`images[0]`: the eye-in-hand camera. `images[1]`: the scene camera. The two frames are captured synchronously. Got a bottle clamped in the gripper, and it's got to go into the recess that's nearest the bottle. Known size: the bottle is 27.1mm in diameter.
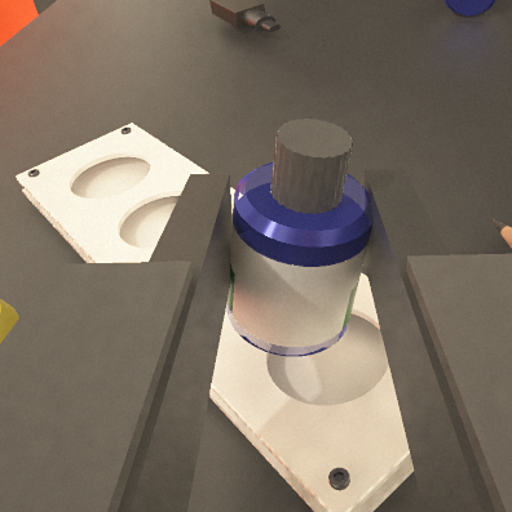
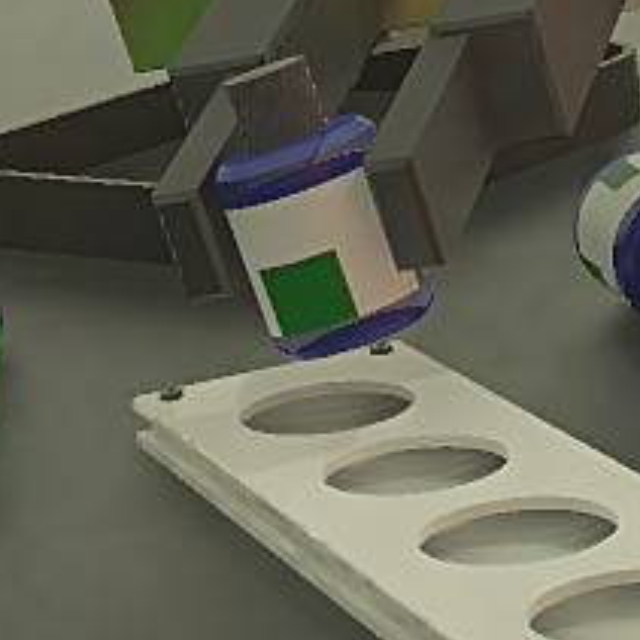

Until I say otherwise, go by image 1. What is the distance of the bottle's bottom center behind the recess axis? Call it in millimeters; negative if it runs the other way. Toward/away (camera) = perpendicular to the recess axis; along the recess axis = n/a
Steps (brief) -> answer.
Image 1: bottom at (287, 314), recess at (327, 351)
Image 2: bottom at (360, 333), recess at (326, 407)
Let g be the gap along the axis, d the offset away from image 1's camera, and s the offset to the right in image 1
s ≈ -7.5 mm
In image 1 it looks 9.3 mm out along the axis: 0.63 g + 0.77 d + 0.03 s = 9.3
In image 2 it looks 11.2 mm out along the axis: 0.96 g - 0.27 d + 0.07 s = 11.2
Solving: g = 12.8 mm, d = 1.9 mm
Answer: 1.9
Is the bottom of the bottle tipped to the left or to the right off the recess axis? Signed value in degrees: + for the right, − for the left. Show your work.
Bottom at (287, 314)
30 mm back along its center line: (304, 206)
If it were straight, that would be at (266, 207)
The difference has a component of 37.0 px to the right
At about 5.21 px/mm, that's 37.0 / 5.21 = 7.1 mm
Its back end leans asin(7.1 / 30) = 14° that way, so its bottom points to the left
Answer: -14
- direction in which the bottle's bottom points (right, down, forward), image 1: [-0.12, 0.79, 0.60]
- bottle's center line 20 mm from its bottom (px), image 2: (318, 218)
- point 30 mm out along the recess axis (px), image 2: (304, 230)
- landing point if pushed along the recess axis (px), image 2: (369, 408)
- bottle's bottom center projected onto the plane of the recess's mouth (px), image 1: (294, 351)
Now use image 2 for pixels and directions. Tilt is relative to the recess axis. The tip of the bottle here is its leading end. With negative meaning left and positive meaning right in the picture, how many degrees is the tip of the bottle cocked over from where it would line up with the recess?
13°
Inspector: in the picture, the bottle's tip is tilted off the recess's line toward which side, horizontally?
Right
